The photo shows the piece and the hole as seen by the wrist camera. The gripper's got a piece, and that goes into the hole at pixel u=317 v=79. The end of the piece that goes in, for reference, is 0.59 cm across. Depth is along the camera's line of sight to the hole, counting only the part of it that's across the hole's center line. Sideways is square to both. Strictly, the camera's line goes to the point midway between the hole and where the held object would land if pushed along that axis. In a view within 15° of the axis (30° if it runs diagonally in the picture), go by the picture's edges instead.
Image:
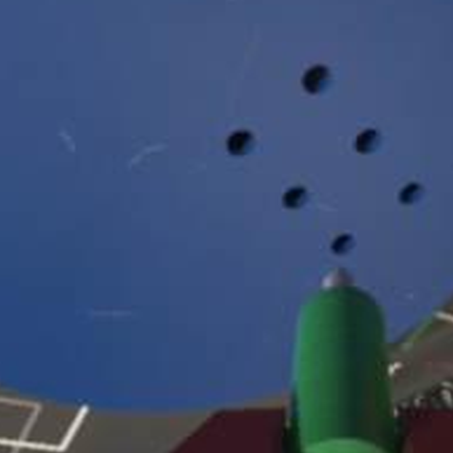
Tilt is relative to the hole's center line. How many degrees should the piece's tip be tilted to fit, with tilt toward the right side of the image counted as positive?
-6°

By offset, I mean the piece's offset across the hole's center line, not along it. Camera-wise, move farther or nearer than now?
Nearer

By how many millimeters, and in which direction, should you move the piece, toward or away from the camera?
4.5 mm toward the camera

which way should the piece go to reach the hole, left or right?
right

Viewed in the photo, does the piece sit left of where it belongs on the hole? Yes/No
Yes

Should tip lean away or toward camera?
toward
